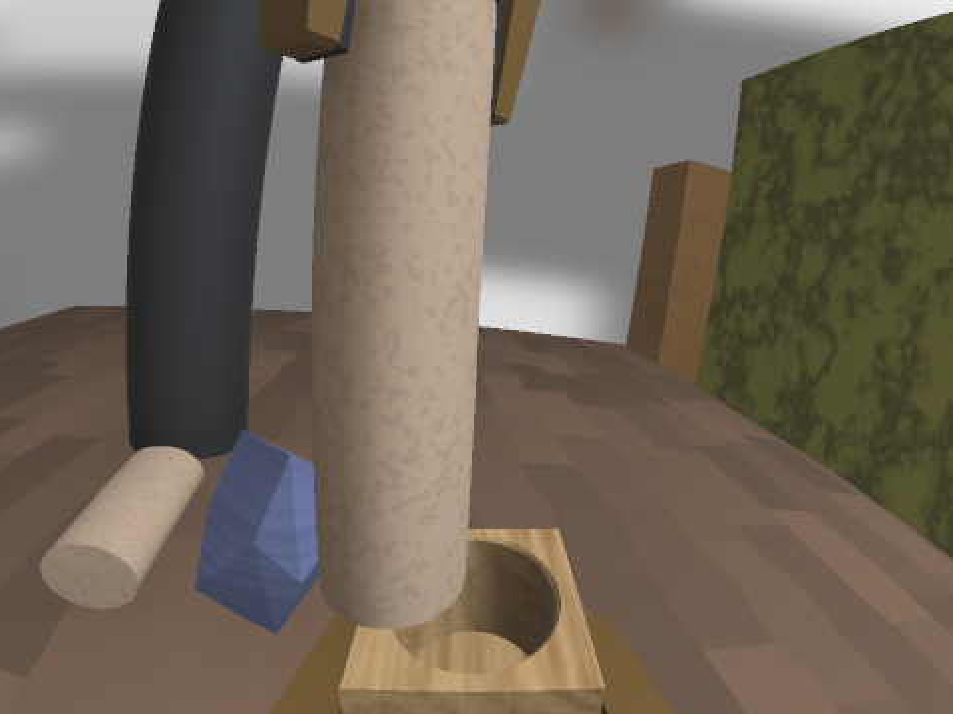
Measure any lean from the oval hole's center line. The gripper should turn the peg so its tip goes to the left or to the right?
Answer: So the tip goes to the right.
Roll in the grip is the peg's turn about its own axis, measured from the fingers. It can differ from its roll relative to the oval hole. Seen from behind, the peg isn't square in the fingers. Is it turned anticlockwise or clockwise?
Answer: anticlockwise
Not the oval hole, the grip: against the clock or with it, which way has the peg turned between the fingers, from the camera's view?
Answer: against
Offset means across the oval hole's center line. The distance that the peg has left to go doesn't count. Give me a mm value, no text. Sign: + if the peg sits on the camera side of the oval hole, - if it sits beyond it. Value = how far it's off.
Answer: -8.1
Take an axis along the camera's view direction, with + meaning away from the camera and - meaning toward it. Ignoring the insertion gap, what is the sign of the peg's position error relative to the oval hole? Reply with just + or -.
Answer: +
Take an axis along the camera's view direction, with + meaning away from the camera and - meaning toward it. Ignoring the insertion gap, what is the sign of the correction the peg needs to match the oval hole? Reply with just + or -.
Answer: -
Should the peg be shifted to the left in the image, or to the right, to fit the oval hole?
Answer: It should be shifted to the right.
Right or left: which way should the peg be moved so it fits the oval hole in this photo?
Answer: right
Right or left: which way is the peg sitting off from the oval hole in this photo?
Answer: left
